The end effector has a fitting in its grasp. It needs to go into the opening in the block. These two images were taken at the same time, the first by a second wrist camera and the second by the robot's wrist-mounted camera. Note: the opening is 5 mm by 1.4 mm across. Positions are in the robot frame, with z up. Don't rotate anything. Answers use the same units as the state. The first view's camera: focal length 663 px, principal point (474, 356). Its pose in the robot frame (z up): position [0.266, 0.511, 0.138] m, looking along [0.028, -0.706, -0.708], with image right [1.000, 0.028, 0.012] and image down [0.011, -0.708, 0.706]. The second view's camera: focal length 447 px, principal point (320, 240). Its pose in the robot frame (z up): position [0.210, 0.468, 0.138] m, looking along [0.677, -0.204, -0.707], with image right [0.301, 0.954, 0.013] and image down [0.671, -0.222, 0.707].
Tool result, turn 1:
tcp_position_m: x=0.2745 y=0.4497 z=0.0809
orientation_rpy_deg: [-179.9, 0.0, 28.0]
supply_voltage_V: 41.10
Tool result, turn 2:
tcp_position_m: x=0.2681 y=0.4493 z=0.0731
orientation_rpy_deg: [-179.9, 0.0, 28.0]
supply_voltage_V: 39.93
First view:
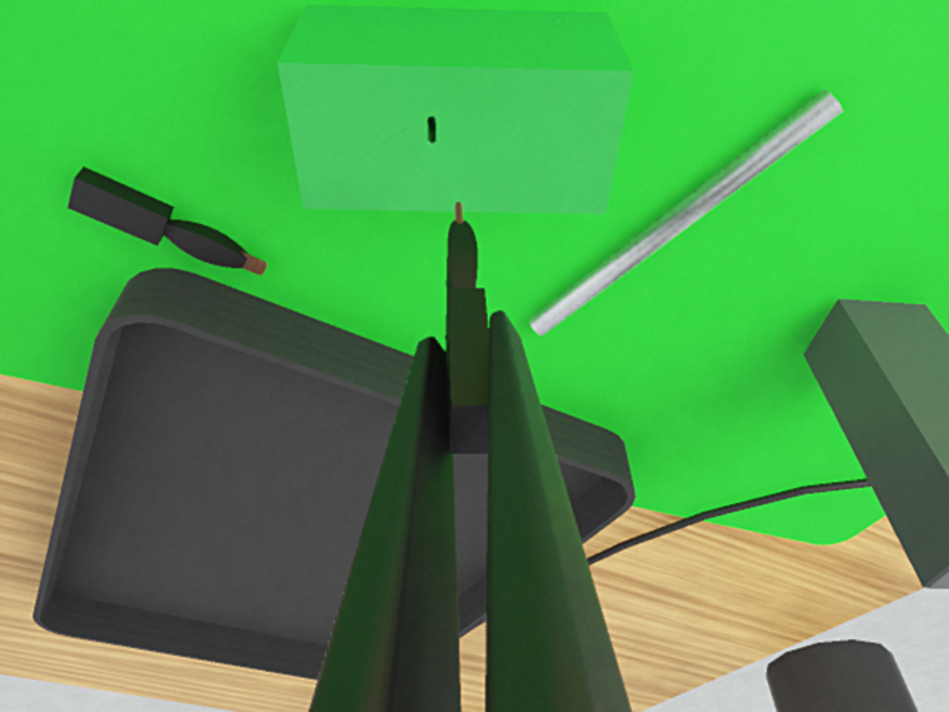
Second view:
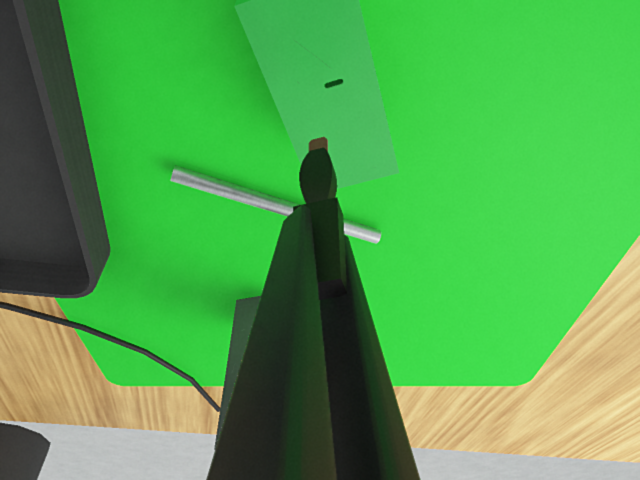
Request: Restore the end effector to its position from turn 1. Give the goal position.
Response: x=0.2745 y=0.4497 z=0.0809
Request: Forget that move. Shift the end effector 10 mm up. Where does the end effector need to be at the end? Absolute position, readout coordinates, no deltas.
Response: x=0.2681 y=0.4493 z=0.0831
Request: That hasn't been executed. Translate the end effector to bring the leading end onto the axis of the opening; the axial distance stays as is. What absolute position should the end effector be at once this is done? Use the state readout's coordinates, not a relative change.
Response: x=0.2634 y=0.4552 z=0.0731
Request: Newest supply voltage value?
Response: 39.93 V
